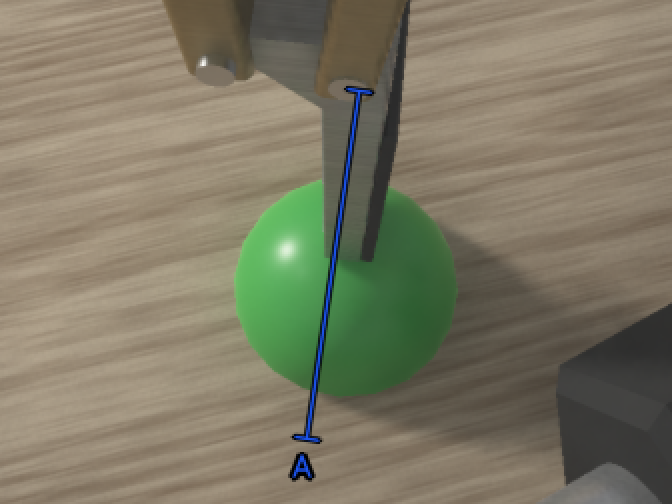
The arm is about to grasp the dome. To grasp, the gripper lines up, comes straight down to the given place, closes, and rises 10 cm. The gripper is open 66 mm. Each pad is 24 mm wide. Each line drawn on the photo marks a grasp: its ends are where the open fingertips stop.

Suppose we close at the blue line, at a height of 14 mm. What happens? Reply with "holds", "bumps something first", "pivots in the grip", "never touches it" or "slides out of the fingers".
slides out of the fingers
